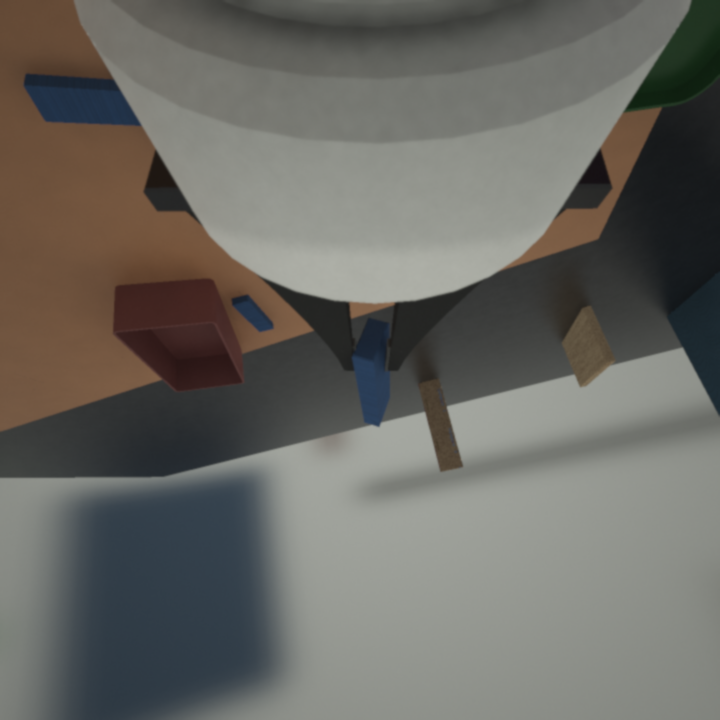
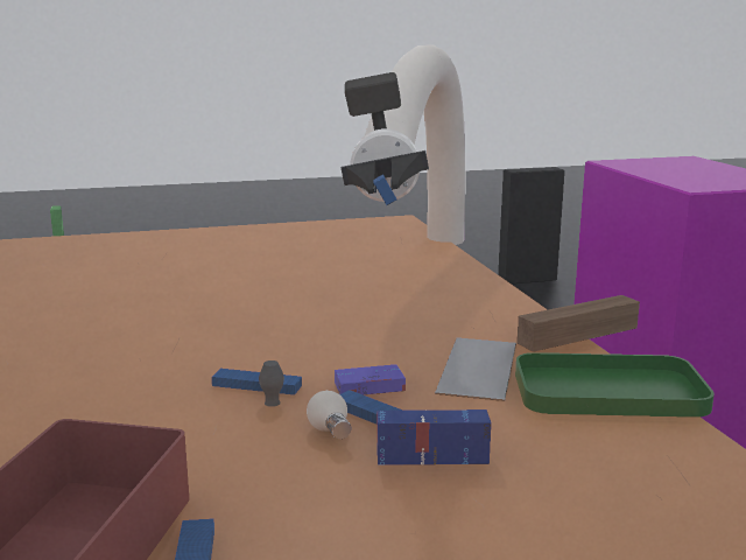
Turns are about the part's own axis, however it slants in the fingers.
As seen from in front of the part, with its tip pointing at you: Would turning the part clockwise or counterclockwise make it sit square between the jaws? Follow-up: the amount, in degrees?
Clockwise, 19°
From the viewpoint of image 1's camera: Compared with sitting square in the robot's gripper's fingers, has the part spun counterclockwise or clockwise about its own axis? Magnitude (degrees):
Clockwise, 19°
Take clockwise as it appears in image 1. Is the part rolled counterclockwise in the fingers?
No
